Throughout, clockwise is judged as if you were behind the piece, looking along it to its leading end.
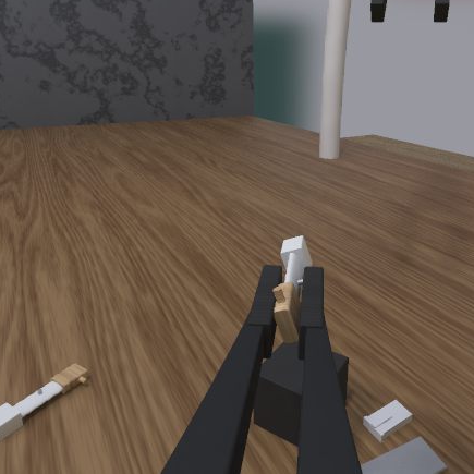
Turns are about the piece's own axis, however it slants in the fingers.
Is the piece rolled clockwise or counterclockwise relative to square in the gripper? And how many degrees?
19 deg counterclockwise
